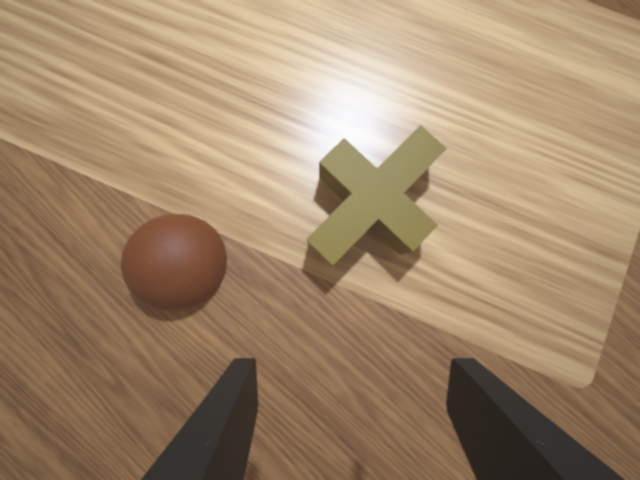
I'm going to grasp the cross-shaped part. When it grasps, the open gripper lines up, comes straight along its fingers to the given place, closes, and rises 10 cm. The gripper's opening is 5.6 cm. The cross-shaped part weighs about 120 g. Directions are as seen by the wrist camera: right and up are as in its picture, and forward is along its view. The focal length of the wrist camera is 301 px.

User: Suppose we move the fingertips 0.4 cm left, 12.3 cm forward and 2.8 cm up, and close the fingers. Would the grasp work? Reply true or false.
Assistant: false

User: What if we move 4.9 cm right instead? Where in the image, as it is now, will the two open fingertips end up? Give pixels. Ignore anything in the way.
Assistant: [425, 382] and [615, 382]
